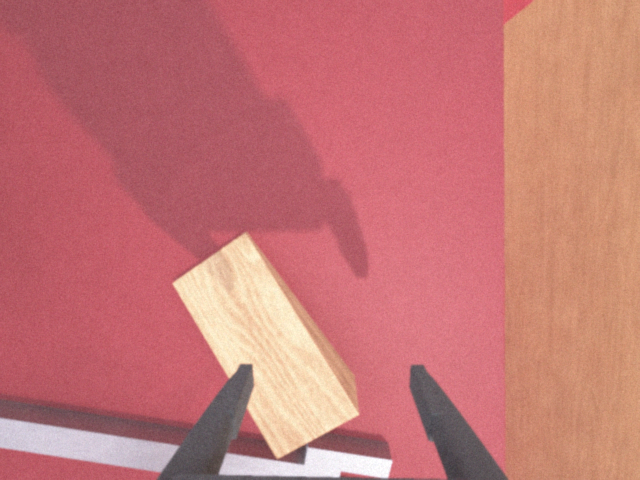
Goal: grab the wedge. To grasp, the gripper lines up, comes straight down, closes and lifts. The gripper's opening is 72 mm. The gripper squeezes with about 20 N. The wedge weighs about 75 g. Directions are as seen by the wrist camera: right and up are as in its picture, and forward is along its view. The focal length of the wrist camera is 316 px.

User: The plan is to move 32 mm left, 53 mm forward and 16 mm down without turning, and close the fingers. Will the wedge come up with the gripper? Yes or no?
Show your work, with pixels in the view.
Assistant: Open fingertips: [221, 364] and [335, 365]
Their height above the table: 10 mm
Way in: a finger hits the wedge at [345, 395].
Answer: No

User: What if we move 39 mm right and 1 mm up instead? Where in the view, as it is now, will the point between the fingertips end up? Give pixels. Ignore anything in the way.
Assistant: [414, 372]

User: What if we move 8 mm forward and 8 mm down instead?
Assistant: [330, 385]
